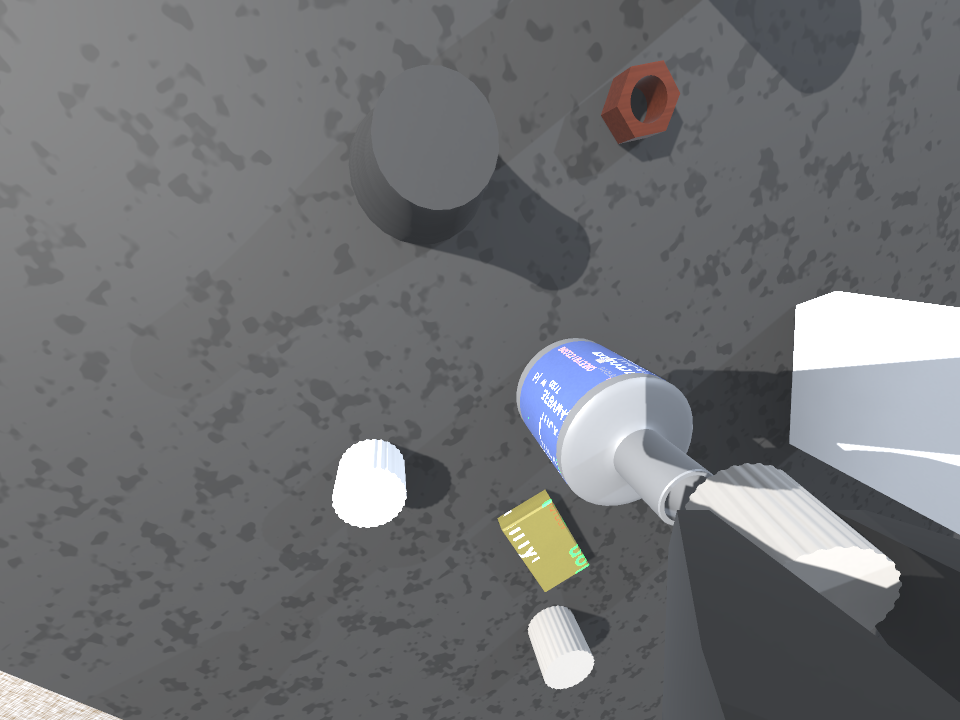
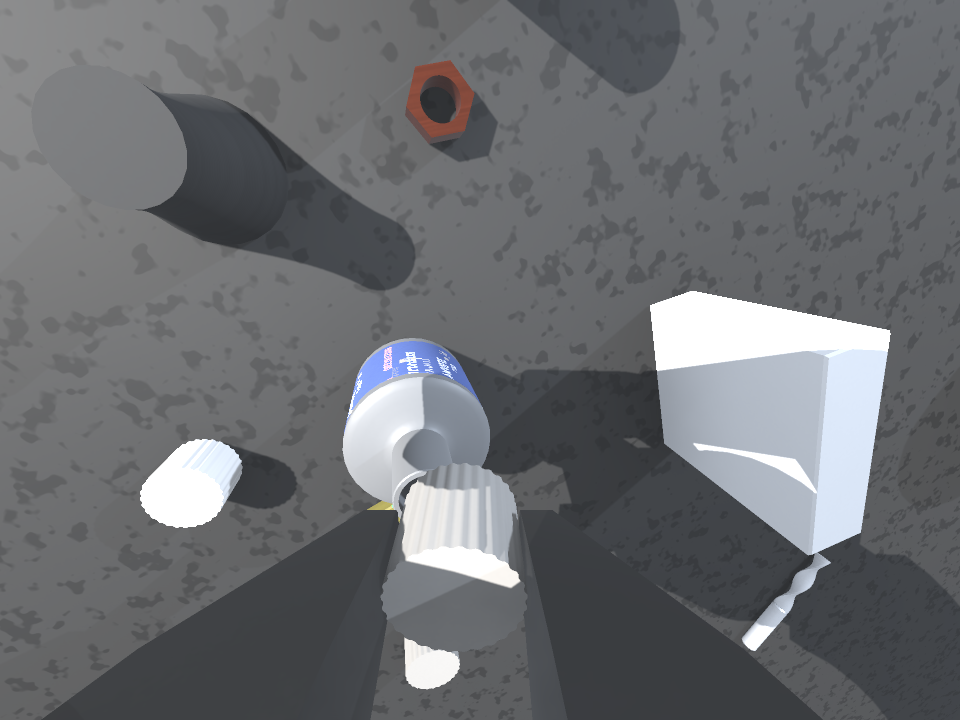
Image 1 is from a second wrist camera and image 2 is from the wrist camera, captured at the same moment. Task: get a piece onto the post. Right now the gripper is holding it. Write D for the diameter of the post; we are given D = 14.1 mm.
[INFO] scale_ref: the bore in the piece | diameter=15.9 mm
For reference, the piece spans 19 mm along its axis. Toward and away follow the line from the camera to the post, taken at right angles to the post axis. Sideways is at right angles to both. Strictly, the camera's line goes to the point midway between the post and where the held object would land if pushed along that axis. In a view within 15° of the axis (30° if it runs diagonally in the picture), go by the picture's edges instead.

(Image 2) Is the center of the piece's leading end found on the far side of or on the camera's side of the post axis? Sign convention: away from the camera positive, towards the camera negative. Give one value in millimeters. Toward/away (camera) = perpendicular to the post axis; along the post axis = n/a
-0.5
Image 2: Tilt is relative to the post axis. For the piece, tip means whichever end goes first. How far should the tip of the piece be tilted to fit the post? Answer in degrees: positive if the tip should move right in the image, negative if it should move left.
-13°
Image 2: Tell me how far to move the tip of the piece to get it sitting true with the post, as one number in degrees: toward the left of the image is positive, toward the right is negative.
13°
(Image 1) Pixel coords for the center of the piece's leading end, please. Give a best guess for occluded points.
(739, 509)
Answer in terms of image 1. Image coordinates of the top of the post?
(688, 498)
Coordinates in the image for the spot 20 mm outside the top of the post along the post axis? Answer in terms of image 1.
(780, 581)
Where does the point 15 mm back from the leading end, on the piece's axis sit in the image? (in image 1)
(800, 577)
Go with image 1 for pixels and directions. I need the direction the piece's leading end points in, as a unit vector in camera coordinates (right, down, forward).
[0.00, -0.34, 0.94]
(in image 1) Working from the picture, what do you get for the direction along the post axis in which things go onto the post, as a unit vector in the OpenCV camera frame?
[-0.22, -0.32, 0.92]
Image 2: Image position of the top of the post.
(426, 498)
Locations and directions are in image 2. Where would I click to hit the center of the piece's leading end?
(460, 509)
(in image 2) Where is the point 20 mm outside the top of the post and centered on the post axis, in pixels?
(438, 581)
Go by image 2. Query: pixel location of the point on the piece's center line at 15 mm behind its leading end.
(456, 577)
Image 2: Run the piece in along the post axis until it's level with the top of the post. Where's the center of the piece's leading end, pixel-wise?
(455, 489)
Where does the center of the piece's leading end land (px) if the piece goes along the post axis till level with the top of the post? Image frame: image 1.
(714, 489)
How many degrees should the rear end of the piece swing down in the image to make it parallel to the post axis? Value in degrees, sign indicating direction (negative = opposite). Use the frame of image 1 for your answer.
-9
